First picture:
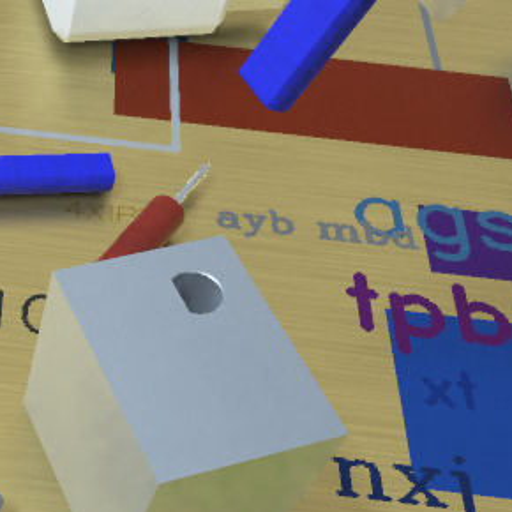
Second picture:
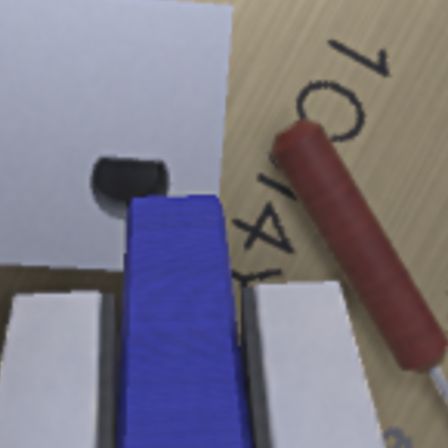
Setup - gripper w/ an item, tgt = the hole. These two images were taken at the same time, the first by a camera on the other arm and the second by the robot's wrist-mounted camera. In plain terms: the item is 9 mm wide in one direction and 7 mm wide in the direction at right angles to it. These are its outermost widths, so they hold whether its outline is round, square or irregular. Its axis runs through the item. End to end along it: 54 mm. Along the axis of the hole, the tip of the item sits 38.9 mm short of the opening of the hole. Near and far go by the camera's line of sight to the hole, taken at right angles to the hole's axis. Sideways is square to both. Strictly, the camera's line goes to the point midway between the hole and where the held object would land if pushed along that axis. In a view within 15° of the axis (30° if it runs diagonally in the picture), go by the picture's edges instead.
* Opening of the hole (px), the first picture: (195, 291)
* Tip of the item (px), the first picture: (262, 91)
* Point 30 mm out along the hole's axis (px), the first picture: (252, 154)
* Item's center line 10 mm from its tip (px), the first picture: (310, 29)
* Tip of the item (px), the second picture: (175, 219)
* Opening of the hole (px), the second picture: (130, 182)
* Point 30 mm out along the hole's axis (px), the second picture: (139, 209)
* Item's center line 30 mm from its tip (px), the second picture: (183, 425)
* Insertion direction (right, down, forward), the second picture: [-0.13, -0.10, 0.99]
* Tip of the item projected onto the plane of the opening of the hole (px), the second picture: (153, 182)
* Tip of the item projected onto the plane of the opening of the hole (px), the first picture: (187, 279)

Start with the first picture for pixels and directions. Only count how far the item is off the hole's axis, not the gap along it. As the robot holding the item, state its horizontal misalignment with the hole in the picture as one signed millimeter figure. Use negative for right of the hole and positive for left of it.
+2.0 mm

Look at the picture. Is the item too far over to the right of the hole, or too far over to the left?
left

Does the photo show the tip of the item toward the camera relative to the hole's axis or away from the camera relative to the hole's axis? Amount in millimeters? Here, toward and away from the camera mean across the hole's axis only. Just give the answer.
Away, 2.0 mm

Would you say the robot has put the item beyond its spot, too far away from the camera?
Yes

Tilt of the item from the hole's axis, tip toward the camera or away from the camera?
Toward

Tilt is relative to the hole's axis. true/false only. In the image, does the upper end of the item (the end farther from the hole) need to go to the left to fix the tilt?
true

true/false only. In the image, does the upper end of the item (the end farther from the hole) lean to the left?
false

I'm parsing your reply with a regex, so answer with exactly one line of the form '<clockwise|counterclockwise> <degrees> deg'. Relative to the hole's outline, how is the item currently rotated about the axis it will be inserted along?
counterclockwise 6.9 deg

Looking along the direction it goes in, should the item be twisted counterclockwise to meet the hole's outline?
No.

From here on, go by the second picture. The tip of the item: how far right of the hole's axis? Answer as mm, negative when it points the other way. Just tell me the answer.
2.9
